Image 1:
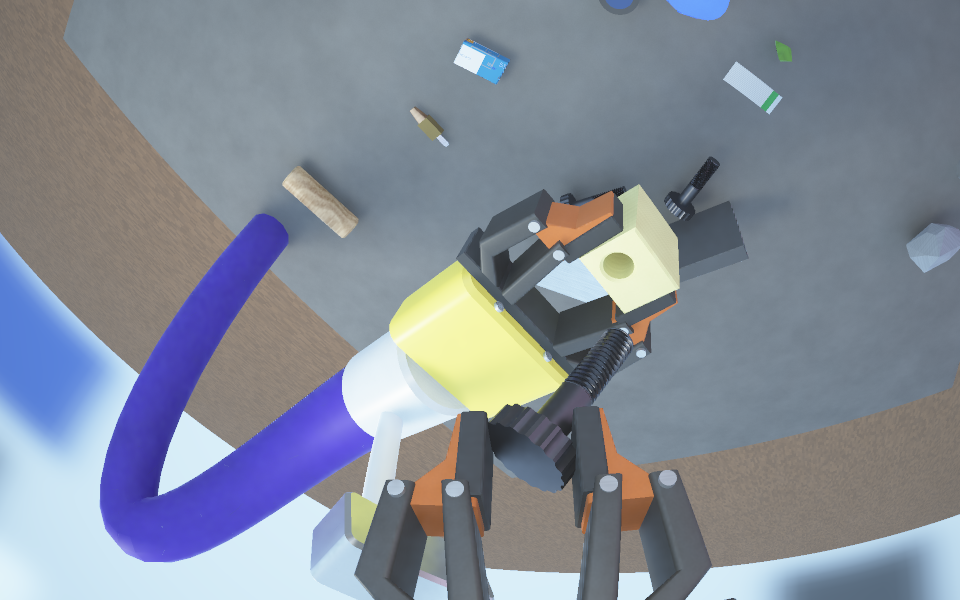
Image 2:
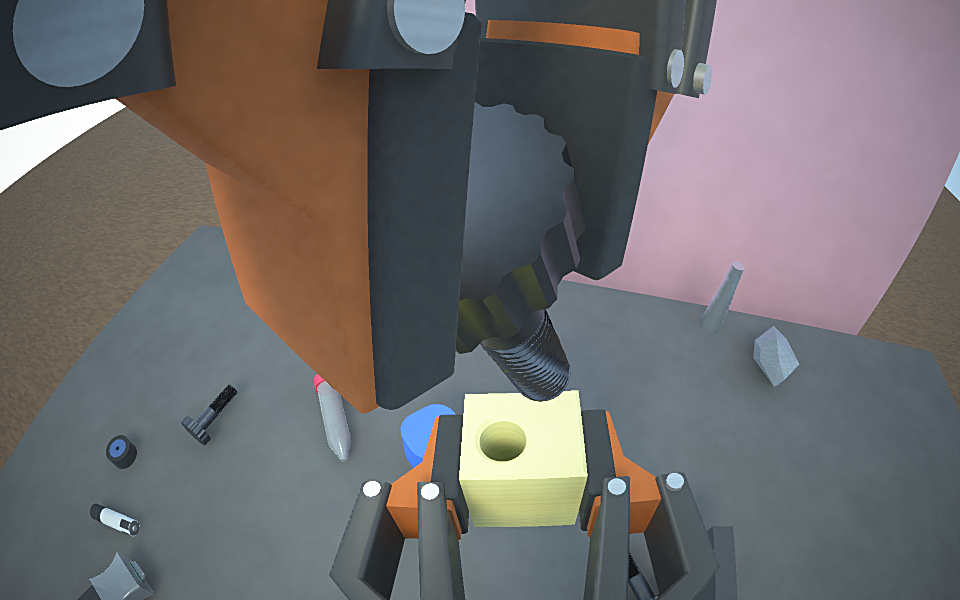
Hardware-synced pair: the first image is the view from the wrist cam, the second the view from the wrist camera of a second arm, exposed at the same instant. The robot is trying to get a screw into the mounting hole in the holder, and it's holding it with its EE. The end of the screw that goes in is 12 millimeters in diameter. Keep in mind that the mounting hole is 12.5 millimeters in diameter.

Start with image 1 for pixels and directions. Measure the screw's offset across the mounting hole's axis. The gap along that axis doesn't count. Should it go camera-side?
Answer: Yes.
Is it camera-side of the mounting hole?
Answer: No.
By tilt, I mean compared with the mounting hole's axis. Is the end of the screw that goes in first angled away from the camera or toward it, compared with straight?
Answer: toward
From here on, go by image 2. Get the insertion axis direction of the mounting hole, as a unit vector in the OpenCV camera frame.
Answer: [0.09, 0.73, 0.68]
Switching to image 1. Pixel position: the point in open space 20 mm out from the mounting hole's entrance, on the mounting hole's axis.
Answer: [613, 299]
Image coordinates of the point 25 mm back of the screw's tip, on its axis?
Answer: [582, 387]
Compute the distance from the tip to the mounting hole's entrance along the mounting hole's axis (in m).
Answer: 0.030
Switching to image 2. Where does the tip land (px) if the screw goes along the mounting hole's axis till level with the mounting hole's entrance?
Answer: [540, 446]
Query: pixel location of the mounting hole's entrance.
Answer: [502, 438]
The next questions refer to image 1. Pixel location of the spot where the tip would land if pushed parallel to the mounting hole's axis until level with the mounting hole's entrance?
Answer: [626, 287]
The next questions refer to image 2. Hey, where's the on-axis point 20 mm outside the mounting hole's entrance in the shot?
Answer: [498, 395]
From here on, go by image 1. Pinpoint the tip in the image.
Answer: [619, 340]
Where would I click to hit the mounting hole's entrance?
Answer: [618, 267]
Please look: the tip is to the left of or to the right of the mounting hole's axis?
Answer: right
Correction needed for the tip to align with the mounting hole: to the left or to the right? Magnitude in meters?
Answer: 0.004 m left
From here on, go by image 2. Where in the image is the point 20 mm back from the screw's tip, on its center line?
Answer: [519, 337]
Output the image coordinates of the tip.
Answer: [542, 375]
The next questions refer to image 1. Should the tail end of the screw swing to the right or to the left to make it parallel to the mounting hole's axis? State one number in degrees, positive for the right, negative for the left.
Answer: +22
